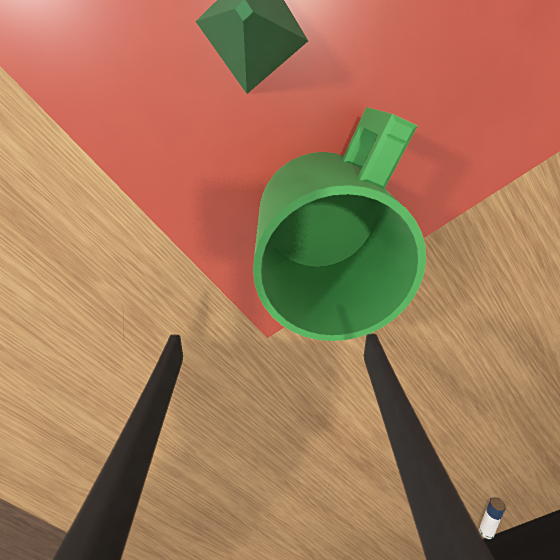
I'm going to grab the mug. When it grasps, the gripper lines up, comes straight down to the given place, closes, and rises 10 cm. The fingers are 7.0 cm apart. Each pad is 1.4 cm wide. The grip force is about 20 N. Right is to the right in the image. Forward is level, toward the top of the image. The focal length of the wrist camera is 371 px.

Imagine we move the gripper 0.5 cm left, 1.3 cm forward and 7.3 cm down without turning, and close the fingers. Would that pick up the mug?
Yes.

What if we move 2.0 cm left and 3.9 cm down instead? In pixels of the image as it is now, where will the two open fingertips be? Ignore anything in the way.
(156, 294) and (304, 294)

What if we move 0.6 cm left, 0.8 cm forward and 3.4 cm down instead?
(183, 284) and (338, 284)

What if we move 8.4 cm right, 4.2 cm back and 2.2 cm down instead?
(374, 385) and (516, 384)

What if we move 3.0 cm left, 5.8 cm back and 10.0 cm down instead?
(180, 322) and (281, 322)
